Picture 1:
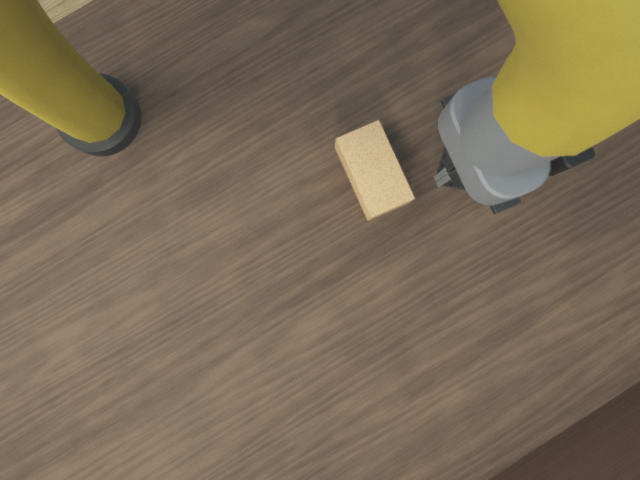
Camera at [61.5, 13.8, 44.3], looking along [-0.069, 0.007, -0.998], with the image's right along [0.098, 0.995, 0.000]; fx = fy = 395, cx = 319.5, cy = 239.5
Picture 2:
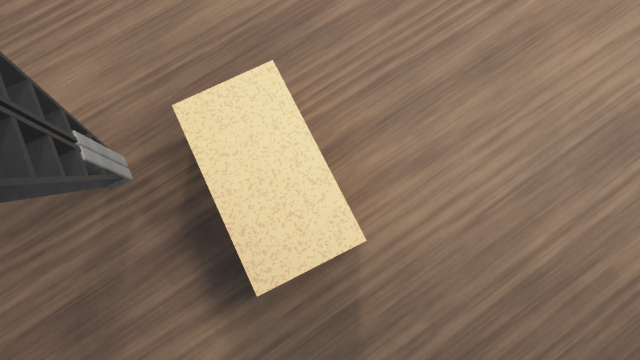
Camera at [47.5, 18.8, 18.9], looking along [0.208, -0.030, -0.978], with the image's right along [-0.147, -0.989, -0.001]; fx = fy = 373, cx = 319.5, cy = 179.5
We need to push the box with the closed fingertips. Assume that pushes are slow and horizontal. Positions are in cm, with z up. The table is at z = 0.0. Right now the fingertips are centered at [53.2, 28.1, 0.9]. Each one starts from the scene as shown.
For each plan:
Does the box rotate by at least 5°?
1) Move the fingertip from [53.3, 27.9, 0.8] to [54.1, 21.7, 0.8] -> Yes.
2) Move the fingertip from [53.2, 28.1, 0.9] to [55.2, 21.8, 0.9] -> Yes.
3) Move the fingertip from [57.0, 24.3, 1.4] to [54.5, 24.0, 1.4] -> Yes.
